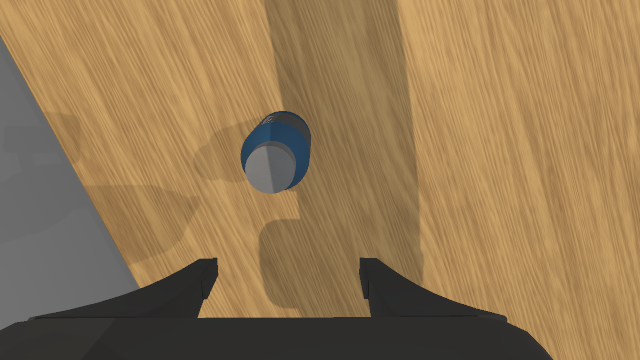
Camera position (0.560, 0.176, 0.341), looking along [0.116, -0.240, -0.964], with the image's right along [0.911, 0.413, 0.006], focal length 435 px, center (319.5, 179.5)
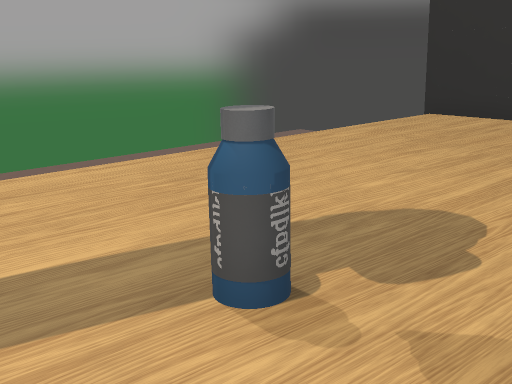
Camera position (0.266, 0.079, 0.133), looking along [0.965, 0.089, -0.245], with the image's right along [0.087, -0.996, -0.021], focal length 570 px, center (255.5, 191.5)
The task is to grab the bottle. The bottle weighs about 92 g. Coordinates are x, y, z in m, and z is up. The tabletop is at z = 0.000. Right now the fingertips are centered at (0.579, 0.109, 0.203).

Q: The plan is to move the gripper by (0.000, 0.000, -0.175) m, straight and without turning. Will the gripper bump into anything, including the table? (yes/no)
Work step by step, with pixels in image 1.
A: Path of the gripper's tip: (288, 265) to (303, 157)
Height above the table: 0.203 m to 0.028 m
After 0.102 m, a finger hits the bottle at (254, 188).
Answer: yes

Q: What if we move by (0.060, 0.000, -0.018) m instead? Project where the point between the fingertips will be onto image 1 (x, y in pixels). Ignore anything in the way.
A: (429, 301)

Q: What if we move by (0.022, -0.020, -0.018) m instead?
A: (322, 307)

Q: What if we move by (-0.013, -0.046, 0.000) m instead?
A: (207, 356)

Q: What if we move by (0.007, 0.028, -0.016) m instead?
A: (338, 190)
